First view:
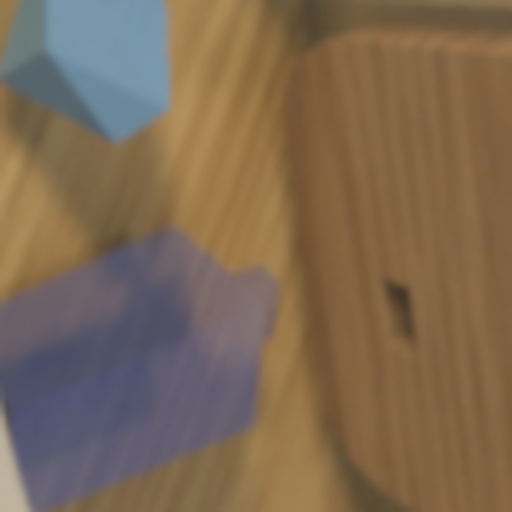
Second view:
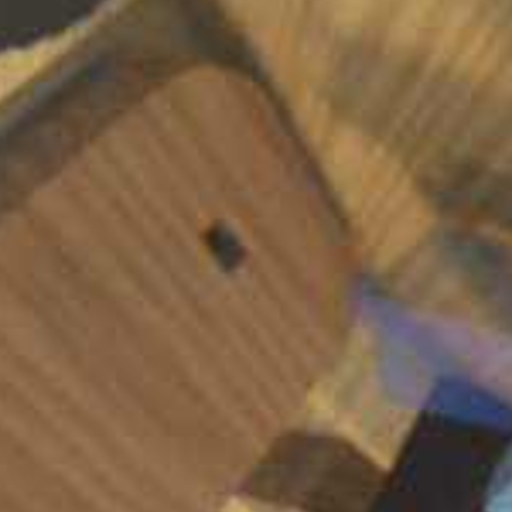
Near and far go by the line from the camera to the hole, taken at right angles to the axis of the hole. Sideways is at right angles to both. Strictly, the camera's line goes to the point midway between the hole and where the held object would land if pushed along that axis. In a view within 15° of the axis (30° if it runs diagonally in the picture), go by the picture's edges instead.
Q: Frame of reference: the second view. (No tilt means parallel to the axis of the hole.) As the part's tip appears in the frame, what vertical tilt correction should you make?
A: Tip tilted up

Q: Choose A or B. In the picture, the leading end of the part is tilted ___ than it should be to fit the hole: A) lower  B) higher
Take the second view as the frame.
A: A

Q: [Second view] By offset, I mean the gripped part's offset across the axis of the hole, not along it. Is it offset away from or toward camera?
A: Away

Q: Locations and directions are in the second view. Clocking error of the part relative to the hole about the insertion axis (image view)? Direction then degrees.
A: CW 18 deg

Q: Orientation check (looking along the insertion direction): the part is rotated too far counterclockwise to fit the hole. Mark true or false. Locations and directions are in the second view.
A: False
